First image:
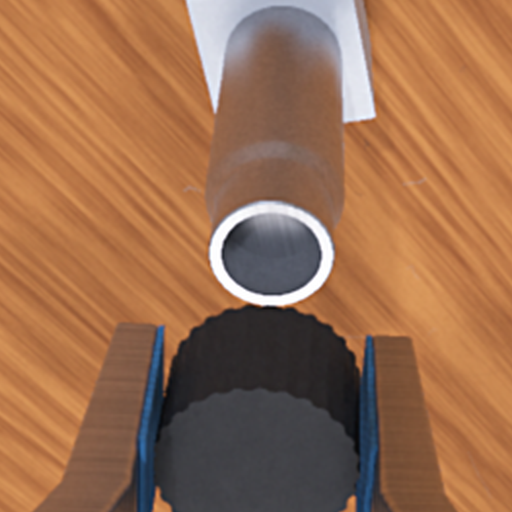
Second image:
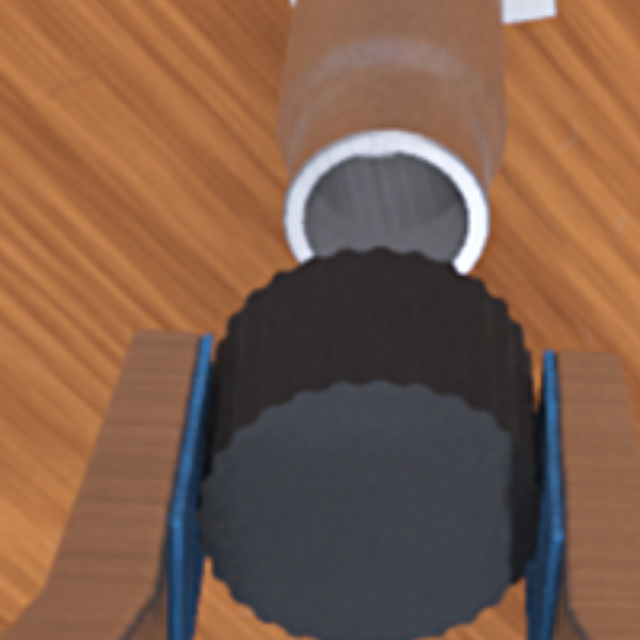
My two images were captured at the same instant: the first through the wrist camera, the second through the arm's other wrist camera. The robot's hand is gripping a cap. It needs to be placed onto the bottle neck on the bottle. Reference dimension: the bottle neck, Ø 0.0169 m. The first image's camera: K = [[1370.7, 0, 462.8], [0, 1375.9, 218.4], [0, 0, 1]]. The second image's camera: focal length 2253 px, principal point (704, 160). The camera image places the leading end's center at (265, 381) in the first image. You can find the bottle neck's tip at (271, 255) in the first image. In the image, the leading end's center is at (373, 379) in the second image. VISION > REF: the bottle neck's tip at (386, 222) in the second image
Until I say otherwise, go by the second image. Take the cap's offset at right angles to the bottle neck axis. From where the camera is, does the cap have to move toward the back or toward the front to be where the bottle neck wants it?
back

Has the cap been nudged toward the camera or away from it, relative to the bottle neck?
Toward it

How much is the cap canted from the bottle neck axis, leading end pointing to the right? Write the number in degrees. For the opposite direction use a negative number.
-2
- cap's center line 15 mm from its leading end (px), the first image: (256, 465)
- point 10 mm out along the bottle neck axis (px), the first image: (269, 298)
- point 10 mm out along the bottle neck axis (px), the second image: (382, 289)
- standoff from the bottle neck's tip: 0.0246 m
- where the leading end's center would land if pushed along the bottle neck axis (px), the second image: (385, 203)
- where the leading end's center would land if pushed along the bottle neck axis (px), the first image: (272, 266)

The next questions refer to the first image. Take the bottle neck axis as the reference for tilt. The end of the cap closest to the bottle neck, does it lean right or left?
It leans right.

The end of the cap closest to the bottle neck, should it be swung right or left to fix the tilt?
It should be swung left.
